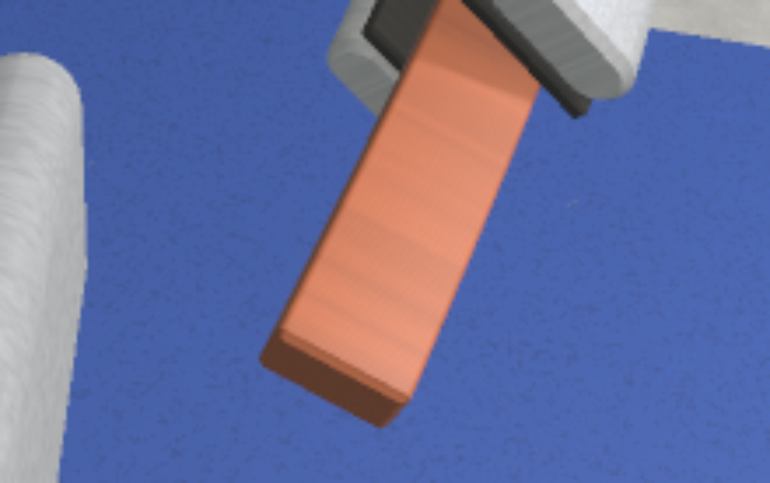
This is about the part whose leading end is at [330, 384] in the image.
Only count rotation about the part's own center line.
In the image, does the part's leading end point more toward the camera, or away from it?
toward

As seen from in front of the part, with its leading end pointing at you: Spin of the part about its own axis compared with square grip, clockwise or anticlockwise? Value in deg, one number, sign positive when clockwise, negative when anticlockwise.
-25
